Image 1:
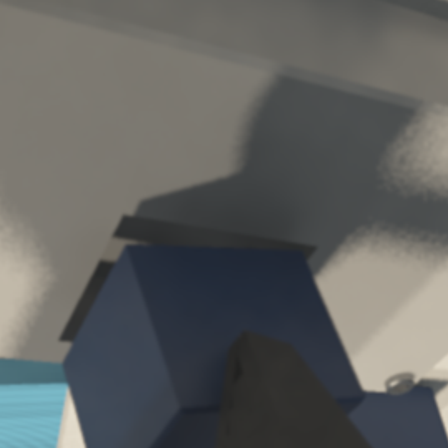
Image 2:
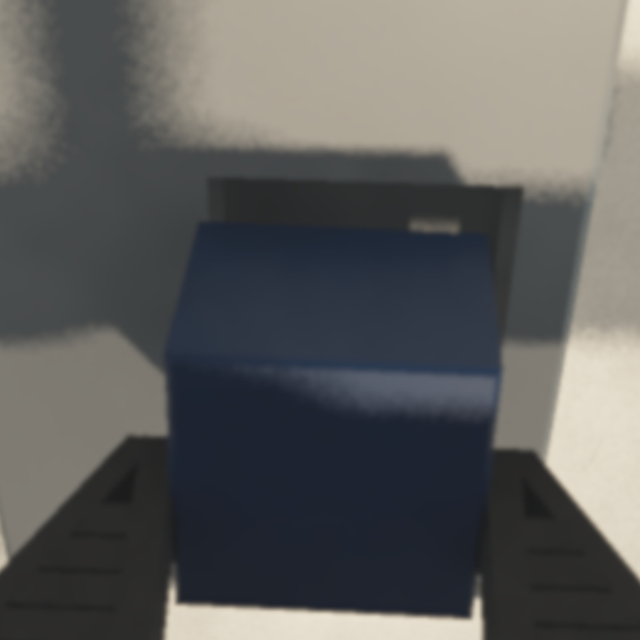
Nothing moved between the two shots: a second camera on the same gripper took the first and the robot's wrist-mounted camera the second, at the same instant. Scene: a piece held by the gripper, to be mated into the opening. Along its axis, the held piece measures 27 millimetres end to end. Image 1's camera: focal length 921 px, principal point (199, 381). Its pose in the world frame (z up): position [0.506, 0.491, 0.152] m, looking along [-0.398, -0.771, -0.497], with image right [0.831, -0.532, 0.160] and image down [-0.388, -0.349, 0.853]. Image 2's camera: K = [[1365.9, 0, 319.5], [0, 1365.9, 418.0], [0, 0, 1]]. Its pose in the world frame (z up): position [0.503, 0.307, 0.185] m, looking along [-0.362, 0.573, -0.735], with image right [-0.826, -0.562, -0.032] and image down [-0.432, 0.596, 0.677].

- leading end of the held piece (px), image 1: (177, 305)
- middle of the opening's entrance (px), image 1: (183, 295)
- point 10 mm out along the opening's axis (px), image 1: (193, 347)
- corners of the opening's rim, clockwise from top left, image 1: (123, 214), (318, 246), (229, 358), (57, 341)
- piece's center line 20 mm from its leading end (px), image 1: (216, 416)
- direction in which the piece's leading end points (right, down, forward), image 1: [-0.29, -0.85, 0.44]
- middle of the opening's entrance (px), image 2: (360, 307)
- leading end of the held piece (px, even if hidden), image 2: (337, 347)
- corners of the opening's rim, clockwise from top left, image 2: (206, 176), (524, 186), (492, 419), (218, 411)
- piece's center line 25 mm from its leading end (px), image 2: (328, 485)
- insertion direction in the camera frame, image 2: [0.03, -0.68, 0.74]
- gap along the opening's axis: 3.9 mm
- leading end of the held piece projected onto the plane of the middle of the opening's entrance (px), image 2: (338, 324)
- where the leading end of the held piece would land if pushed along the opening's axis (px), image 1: (174, 285)

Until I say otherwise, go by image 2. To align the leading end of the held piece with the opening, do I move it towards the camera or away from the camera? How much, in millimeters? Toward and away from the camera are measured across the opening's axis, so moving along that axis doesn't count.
towards, 2.6 mm

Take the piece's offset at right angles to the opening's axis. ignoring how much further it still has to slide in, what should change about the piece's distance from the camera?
make it closer

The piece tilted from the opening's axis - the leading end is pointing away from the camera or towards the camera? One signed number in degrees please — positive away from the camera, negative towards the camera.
+8

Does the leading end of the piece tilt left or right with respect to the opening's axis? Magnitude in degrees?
right, 1 degree

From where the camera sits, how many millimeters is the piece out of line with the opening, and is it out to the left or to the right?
2.3 mm, to the left

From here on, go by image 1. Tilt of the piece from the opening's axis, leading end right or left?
left

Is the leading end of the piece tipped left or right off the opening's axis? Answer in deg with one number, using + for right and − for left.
-8
